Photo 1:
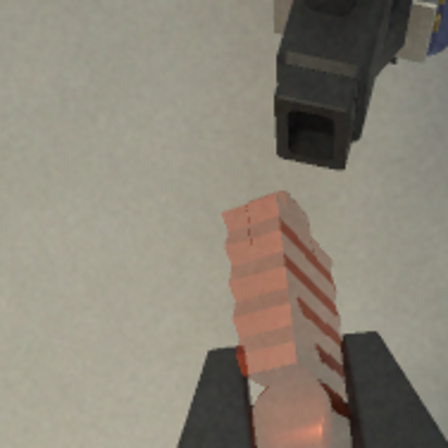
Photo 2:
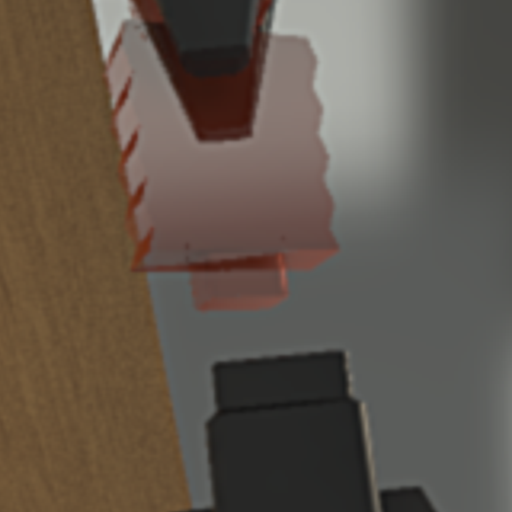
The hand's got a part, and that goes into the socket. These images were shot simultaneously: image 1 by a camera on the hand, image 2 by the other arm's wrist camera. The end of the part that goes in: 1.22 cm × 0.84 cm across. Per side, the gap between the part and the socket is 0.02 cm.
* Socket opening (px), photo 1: (310, 136)
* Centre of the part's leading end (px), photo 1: (278, 210)
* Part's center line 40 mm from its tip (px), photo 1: (303, 418)
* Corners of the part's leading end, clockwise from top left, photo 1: (244, 202), (285, 188), (309, 218), (271, 230)
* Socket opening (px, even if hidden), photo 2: (280, 379)
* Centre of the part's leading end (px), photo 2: (242, 303)
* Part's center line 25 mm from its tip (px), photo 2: (217, 117)
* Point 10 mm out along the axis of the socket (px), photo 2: (272, 313)
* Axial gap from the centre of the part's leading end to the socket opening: 13.8 mm
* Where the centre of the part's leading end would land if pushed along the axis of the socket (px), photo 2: (251, 393)
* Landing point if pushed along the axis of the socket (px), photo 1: (295, 147)

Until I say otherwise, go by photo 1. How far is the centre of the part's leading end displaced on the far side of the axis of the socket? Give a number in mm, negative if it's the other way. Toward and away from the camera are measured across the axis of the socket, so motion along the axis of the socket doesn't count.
4.5

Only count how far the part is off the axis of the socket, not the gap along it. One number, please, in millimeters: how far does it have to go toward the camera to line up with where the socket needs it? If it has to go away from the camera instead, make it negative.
+4.5 mm

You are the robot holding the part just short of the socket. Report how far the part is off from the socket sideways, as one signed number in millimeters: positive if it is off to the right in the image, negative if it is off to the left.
-2.3 mm

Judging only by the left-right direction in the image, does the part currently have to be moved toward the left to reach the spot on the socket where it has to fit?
No

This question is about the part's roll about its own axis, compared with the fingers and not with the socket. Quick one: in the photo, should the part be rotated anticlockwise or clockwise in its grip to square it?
It should be rotated clockwise in its grip.

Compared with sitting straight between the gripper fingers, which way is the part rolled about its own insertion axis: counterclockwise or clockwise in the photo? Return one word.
counterclockwise

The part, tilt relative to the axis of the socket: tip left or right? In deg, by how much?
Left, 20°

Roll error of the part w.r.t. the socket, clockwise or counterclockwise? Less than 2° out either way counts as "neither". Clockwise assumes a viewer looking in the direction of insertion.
Counterclockwise

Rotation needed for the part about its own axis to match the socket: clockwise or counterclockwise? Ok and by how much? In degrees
Clockwise, 22°
